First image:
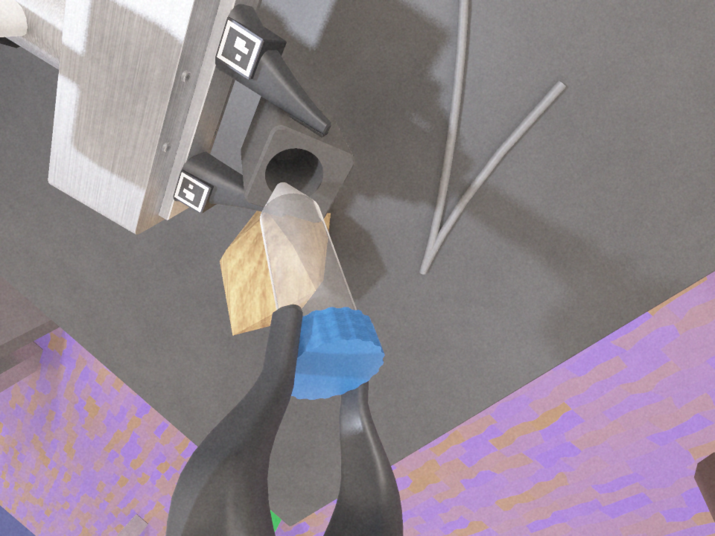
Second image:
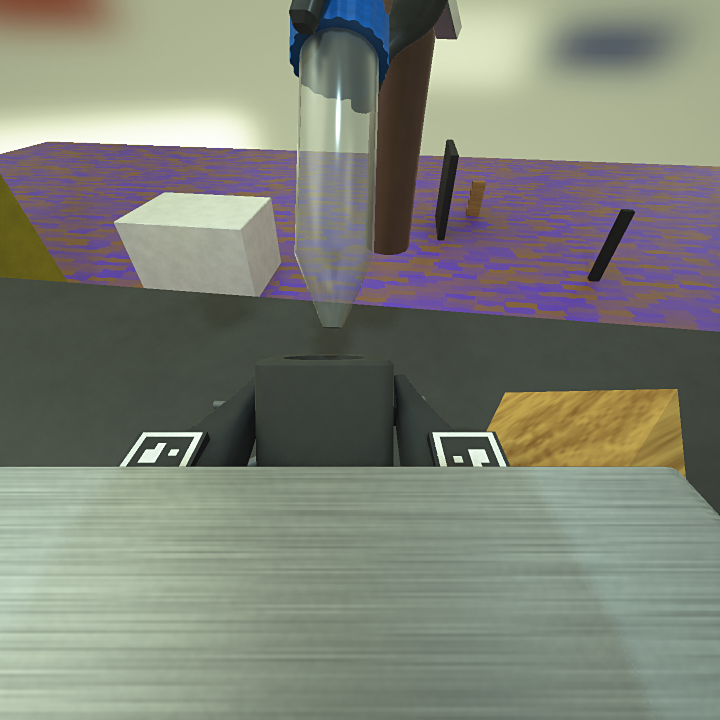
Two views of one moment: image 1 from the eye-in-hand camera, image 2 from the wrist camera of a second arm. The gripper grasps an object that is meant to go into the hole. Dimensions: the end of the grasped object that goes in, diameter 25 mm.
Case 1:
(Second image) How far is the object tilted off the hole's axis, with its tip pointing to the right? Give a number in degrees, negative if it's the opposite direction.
-2
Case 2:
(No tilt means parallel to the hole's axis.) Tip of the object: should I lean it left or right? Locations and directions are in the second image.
Right.
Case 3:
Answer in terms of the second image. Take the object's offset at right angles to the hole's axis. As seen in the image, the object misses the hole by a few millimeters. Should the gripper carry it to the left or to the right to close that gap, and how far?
To the left, 2.7 mm
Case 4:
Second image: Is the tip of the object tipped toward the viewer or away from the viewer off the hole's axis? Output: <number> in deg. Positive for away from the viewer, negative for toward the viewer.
-3
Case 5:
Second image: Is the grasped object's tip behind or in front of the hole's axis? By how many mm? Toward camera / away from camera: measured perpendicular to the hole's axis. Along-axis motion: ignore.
6.2 mm in front
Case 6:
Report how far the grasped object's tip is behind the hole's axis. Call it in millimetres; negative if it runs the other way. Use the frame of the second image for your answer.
-6.2
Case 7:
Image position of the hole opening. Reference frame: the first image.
[294, 175]
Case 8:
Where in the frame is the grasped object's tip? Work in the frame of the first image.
[282, 188]
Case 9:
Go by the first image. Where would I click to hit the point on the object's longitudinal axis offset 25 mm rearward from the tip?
[292, 222]
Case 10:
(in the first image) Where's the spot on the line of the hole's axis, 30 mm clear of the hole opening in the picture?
[304, 211]
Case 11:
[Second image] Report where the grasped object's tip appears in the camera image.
[332, 327]
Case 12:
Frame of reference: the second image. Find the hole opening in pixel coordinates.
[324, 357]
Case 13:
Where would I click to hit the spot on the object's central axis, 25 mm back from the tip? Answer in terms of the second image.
[334, 249]
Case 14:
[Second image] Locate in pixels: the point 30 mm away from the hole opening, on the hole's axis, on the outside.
[324, 267]
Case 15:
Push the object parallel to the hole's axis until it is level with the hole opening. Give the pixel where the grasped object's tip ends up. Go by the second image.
[332, 358]
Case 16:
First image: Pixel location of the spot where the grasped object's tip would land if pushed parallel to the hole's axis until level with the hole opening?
[280, 177]
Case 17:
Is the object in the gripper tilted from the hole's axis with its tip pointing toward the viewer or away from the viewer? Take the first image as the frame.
Toward
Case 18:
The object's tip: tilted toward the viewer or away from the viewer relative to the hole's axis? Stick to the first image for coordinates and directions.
Toward
